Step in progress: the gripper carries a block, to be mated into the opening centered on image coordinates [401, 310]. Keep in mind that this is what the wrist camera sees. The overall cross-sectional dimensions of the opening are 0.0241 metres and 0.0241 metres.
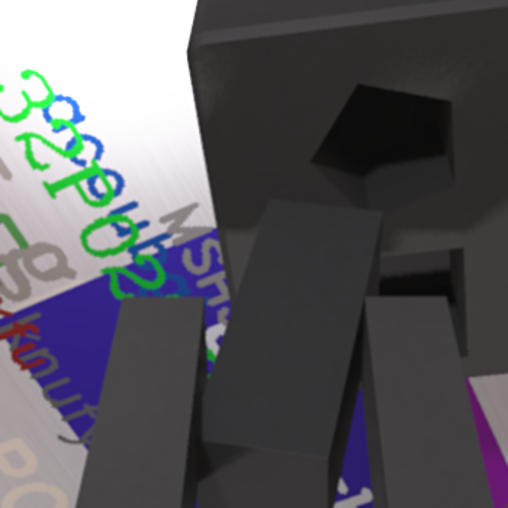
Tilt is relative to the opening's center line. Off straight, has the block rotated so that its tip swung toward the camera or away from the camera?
Toward the camera

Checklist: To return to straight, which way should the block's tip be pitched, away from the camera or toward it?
The tip should be pitched 10° away from the camera.

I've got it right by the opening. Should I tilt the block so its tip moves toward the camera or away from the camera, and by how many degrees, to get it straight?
Tip away from the camera, 10°

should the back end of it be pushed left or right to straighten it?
right

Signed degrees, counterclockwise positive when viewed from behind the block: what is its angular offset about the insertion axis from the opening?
-7

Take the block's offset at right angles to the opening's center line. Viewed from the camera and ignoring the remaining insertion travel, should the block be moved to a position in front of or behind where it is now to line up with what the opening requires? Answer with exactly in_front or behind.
behind

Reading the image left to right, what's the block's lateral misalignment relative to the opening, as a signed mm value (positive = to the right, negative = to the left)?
-12 mm
